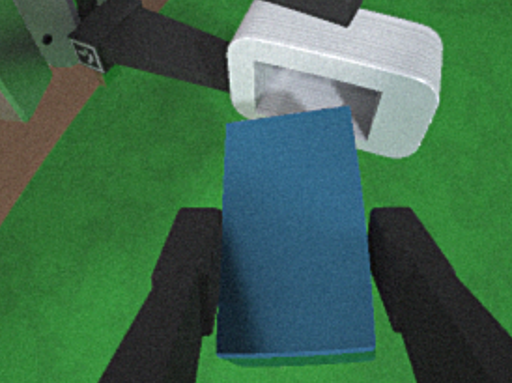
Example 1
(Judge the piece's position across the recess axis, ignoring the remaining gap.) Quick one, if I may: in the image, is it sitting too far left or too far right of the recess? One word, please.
left
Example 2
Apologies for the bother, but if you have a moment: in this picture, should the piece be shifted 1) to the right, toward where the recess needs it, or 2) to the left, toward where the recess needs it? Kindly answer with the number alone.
1
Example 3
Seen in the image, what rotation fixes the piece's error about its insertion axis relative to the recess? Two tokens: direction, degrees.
clockwise 14
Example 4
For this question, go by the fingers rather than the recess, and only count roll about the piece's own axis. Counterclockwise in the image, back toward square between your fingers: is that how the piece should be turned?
No
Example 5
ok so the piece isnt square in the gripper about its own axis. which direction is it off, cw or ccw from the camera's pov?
ccw
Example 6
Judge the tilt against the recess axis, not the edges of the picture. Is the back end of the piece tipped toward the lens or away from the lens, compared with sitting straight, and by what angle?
Toward the lens, 3°
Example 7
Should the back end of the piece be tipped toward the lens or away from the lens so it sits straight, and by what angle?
Away from the lens, 3°
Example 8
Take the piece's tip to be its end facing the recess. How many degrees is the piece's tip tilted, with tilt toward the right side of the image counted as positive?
-18°
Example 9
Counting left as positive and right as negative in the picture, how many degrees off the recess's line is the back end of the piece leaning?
-18°
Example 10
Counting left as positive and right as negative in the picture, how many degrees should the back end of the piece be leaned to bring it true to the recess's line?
18°
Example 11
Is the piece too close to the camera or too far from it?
Too close
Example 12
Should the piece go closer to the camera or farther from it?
Farther
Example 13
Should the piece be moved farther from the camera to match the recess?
Yes
